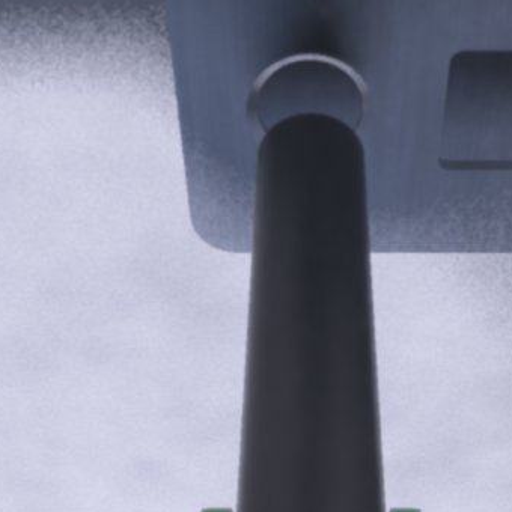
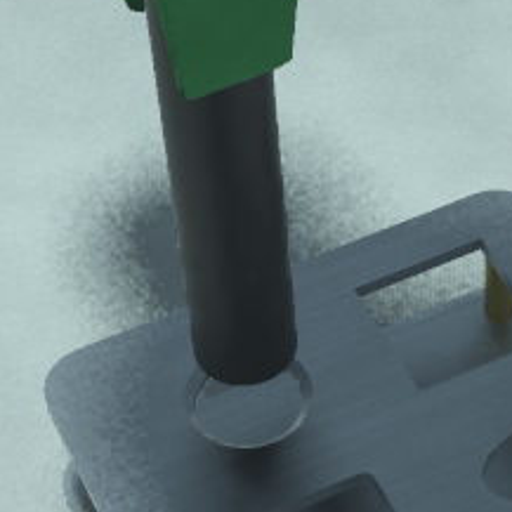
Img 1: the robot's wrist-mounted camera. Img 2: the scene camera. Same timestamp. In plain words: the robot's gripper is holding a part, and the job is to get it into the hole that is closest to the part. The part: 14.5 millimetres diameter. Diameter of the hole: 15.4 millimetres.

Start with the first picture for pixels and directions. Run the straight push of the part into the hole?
Yes. It's lined up and straight, so slide it straight in.
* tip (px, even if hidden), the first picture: (310, 150)
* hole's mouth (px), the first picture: (309, 113)
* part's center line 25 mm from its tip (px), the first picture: (310, 274)
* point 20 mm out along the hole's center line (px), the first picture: (309, 199)
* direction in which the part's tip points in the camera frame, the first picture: [0.00, -0.76, 0.65]
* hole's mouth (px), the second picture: (248, 395)
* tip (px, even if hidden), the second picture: (246, 352)
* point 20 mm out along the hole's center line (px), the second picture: (238, 305)
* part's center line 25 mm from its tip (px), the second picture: (232, 235)
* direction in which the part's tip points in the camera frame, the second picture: [0.05, 0.71, 0.70]
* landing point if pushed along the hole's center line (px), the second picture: (250, 395)
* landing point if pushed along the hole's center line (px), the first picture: (311, 111)
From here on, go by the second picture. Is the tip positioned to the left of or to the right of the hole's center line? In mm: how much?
0.4 mm right
